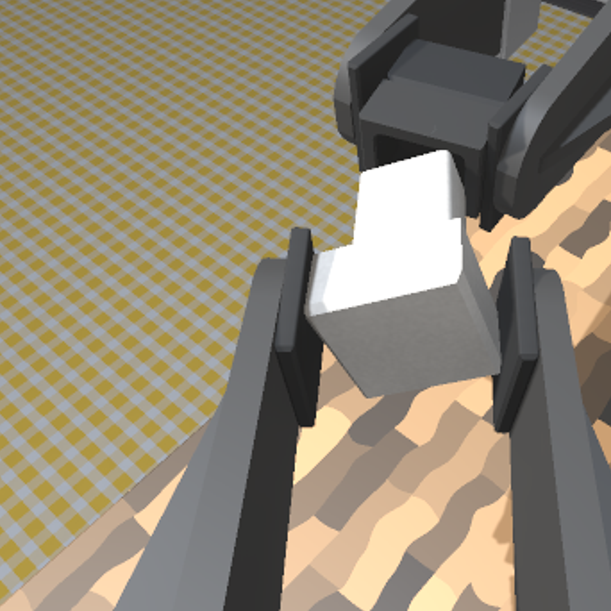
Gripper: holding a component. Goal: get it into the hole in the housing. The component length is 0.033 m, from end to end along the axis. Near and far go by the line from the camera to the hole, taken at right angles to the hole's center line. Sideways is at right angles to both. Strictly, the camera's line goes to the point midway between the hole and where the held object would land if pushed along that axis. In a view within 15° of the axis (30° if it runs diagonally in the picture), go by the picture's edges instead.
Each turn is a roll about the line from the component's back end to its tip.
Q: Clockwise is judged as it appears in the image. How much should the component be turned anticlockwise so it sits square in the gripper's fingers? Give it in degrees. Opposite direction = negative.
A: -21.4
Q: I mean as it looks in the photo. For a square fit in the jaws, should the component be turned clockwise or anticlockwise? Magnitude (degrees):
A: clockwise, 21.4 deg
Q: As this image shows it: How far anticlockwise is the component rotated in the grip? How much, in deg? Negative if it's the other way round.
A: 21.4
